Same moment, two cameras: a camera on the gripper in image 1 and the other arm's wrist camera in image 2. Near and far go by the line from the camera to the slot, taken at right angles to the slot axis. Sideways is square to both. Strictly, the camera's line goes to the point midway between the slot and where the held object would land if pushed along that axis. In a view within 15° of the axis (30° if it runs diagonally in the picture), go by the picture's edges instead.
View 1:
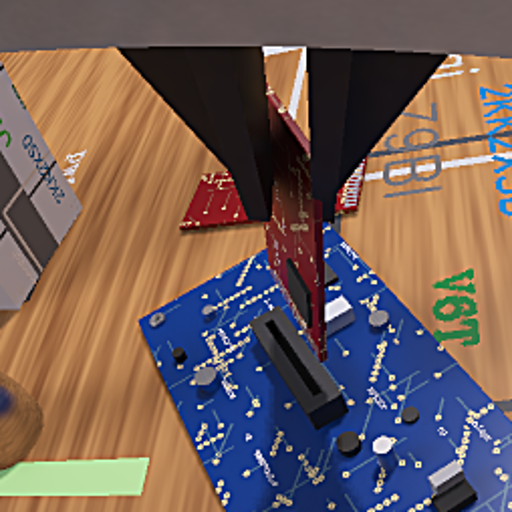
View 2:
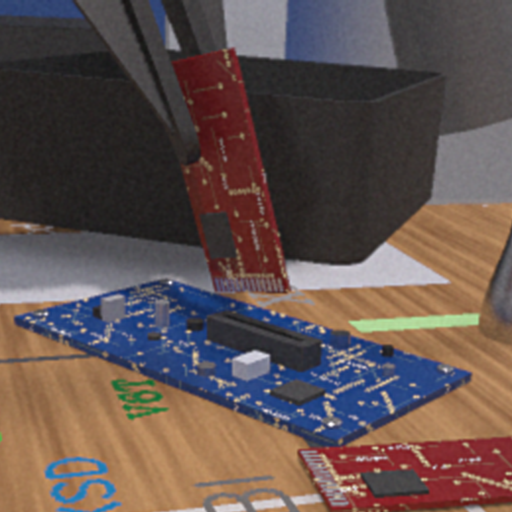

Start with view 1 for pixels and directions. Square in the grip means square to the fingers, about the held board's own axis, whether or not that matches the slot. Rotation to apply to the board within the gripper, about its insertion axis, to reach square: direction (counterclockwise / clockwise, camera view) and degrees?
clockwise, 27°

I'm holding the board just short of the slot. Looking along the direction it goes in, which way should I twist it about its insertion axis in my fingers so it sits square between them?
Clockwise

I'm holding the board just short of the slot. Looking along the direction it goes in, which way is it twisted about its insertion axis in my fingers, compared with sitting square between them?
Counterclockwise

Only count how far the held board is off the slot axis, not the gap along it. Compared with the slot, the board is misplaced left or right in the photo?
Right

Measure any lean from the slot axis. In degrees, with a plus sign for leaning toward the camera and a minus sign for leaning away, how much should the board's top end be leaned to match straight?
-13°

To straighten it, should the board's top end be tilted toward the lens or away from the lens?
Away from the lens, 13 degrees.

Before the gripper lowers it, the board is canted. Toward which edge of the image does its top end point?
Right

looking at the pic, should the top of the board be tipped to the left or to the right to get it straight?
left

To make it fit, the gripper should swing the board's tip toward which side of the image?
Right

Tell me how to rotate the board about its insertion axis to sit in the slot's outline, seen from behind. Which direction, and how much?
Counterclockwise, 3 degrees

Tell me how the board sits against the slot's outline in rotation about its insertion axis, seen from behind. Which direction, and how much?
Clockwise, 3 degrees

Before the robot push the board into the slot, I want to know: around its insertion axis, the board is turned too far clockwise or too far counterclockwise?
Too far clockwise
